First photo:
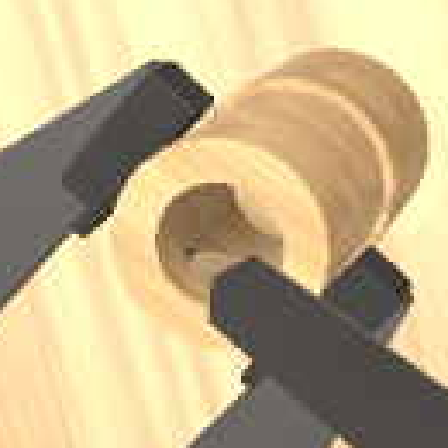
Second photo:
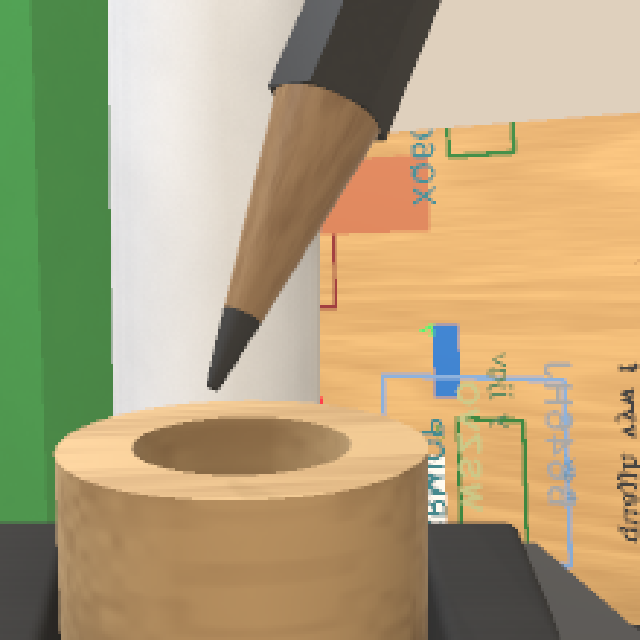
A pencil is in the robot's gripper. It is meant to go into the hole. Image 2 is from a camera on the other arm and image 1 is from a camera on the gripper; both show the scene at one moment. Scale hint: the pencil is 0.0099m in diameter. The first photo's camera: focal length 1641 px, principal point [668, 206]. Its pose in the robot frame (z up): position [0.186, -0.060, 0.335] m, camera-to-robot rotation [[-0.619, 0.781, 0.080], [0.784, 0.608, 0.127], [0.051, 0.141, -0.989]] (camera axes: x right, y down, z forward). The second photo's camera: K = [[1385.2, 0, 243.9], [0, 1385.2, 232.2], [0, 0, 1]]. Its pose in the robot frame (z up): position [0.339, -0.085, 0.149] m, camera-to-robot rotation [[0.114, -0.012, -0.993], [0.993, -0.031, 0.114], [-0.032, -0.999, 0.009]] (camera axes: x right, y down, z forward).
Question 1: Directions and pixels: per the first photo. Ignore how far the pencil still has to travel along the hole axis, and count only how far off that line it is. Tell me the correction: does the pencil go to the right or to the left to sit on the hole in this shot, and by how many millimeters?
To the right, 2.4 millimeters

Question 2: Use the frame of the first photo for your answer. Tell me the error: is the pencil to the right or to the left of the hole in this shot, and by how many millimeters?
To the left, 2.4 millimeters

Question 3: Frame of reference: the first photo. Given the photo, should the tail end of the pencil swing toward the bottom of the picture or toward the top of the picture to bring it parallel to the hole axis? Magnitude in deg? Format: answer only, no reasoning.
0°

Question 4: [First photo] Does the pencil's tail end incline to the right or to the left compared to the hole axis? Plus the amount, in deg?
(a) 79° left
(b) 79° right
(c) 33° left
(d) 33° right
d

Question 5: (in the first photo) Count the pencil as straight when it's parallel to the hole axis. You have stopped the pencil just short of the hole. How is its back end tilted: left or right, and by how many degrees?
Right, 33°
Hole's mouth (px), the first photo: [219, 245]
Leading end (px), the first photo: [188, 251]
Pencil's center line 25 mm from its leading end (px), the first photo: [255, 304]
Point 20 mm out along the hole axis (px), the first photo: [167, 292]
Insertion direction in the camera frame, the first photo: [0.02, -0.24, 0.97]
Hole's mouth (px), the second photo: [241, 443]
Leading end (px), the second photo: [212, 388]
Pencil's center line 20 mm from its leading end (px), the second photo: [313, 145]
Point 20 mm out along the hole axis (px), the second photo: [236, 168]
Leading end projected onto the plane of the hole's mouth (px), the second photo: [213, 449]
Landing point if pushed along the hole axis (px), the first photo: [200, 242]
